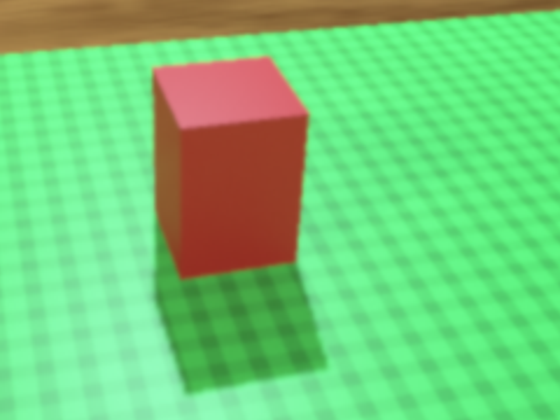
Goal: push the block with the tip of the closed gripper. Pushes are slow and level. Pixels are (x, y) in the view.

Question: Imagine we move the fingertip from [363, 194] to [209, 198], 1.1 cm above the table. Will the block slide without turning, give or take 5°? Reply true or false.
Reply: false
